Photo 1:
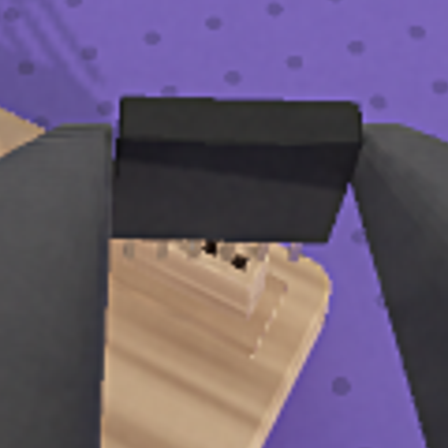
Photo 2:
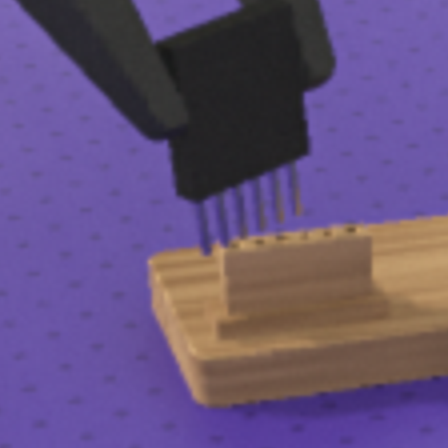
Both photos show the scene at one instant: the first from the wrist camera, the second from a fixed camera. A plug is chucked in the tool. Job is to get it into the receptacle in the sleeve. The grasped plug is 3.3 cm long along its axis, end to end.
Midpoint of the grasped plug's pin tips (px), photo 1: (210, 255)
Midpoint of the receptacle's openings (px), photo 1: (167, 224)
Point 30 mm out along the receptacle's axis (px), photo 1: (170, 86)
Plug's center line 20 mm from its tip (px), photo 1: (228, 178)
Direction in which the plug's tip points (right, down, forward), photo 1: [-0.06, 0.55, 0.83]
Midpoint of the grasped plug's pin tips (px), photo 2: (252, 234)
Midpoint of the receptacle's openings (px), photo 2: (294, 236)
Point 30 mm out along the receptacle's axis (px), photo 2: (283, 41)
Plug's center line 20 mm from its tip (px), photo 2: (234, 106)
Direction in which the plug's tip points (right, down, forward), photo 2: [0.07, 0.85, 0.52]
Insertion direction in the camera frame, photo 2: [0.00, 0.86, 0.51]
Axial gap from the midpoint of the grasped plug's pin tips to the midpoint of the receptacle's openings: 0.1 cm
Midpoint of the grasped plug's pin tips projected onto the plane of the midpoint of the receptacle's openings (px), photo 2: (253, 238)
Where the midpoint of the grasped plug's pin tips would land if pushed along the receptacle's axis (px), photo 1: (210, 258)
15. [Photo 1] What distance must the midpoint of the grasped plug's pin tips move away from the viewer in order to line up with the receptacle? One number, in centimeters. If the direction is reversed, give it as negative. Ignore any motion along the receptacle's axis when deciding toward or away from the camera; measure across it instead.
0.4
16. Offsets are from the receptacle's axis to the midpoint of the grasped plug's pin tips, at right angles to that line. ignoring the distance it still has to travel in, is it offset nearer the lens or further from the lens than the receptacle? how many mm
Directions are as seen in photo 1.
nearer the lens, 4 mm
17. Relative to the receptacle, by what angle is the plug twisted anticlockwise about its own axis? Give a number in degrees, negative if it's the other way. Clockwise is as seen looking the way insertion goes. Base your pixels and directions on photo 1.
28
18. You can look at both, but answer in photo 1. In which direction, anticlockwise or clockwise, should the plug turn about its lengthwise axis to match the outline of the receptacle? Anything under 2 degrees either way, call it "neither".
Clockwise
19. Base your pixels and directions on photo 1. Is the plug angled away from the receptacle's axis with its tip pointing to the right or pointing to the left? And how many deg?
Left, 3 degrees
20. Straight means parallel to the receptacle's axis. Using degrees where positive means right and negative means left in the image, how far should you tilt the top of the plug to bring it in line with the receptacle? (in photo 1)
-3°
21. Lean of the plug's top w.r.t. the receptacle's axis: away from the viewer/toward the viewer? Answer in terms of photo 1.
Toward
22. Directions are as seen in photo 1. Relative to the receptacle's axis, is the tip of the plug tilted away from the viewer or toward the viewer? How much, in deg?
Away, 2 degrees
